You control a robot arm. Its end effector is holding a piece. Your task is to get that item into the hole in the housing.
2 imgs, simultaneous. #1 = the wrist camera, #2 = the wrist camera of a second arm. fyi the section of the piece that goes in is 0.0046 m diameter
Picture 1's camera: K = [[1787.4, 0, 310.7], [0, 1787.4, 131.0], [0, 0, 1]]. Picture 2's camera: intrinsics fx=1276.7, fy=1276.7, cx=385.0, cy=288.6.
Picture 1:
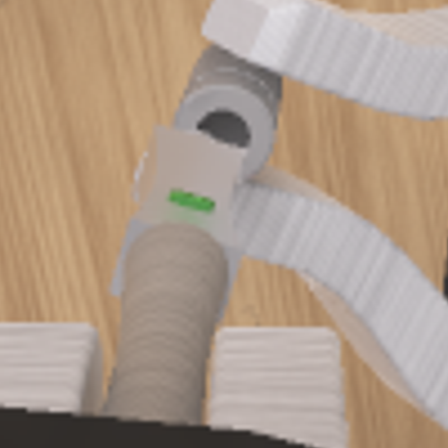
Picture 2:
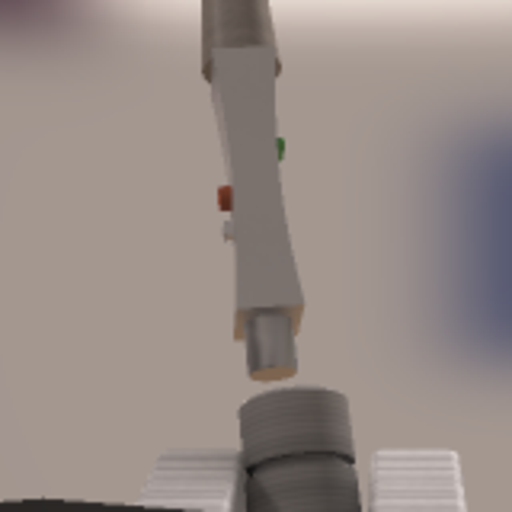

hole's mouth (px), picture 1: (222, 136)
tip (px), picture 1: (194, 153)
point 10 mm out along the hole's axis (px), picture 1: (215, 164)
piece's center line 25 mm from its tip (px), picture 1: (180, 240)
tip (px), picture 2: (273, 374)
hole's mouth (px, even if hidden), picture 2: (293, 402)
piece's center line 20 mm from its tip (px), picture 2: (253, 179)
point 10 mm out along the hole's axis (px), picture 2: (282, 301)
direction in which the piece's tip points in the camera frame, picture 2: [0.13, 0.93, -0.35]
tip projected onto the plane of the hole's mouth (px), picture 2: (276, 411)
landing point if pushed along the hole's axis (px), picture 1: (198, 143)
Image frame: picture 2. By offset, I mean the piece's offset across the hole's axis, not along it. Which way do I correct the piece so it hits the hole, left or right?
right
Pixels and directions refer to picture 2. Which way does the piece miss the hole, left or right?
left
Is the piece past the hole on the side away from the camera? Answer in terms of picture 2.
Yes
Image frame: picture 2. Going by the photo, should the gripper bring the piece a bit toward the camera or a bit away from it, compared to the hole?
A bit toward the camera, 2 mm.
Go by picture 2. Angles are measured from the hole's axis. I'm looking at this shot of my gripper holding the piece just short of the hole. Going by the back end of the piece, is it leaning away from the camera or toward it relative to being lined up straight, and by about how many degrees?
Toward the camera, 2°
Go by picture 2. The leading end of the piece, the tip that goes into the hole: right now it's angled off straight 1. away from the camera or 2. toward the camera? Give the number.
1
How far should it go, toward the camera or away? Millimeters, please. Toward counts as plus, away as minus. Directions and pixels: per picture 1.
+1 mm
